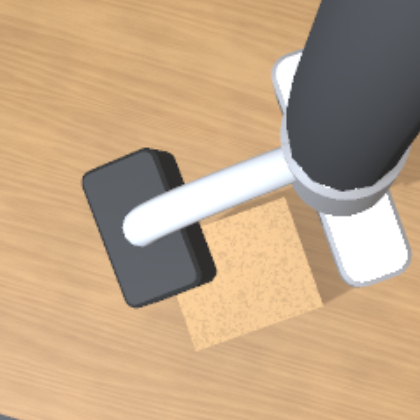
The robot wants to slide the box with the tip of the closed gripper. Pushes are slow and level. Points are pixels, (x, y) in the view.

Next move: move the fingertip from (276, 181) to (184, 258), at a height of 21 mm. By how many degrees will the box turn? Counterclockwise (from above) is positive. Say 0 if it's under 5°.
13
